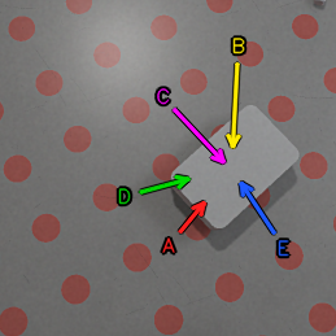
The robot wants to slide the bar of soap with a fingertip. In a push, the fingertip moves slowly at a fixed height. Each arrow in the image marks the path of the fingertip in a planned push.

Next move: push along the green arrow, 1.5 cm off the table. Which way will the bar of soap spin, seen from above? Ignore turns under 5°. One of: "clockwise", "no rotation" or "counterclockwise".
no rotation
